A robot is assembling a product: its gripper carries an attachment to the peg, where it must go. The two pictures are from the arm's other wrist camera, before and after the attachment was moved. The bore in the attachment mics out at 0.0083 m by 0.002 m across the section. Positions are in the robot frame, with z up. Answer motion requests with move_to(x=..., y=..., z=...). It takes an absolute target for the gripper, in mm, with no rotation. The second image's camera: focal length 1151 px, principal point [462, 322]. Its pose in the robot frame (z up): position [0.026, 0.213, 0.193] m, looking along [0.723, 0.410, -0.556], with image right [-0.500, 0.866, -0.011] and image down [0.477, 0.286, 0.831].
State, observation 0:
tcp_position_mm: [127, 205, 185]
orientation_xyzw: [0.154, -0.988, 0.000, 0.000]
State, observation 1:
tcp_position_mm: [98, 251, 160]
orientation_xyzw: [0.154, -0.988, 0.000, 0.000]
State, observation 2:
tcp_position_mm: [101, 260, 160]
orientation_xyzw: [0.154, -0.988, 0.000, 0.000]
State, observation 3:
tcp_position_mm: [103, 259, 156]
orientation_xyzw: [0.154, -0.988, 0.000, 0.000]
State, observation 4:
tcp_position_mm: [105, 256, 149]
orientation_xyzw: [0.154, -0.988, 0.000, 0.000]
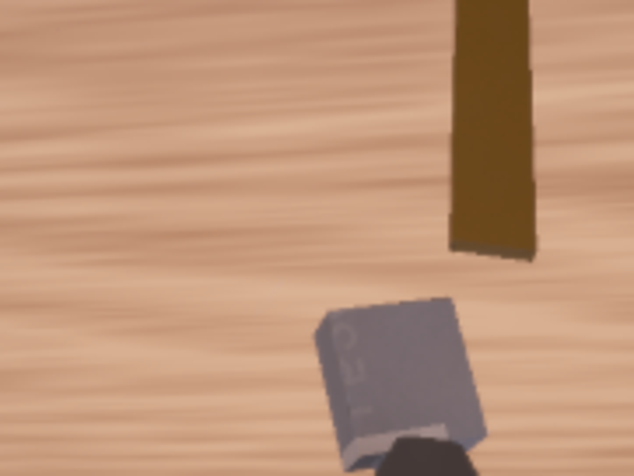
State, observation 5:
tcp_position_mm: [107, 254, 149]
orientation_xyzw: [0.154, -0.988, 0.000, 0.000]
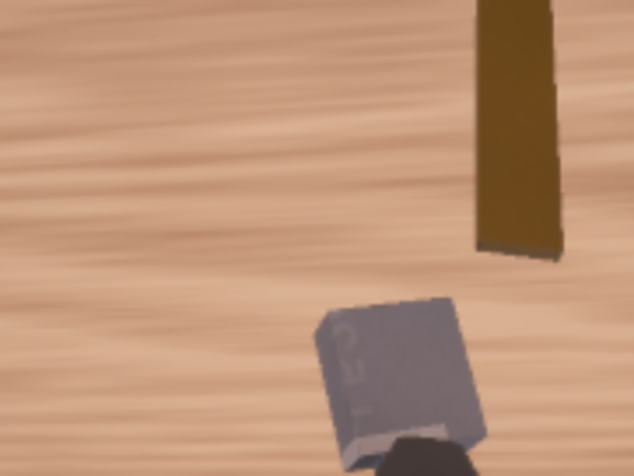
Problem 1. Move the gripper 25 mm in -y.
move_to(x=107, y=229, z=149)
